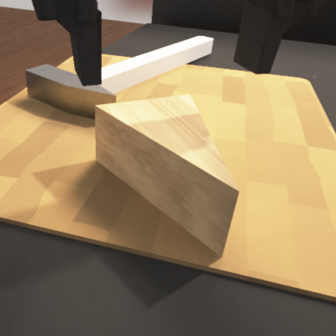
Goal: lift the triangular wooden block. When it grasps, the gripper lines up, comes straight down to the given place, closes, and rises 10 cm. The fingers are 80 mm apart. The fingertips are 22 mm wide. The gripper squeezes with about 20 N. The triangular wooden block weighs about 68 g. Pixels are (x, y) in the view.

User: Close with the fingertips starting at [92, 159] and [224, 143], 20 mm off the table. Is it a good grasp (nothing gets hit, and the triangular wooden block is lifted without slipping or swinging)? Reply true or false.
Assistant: true
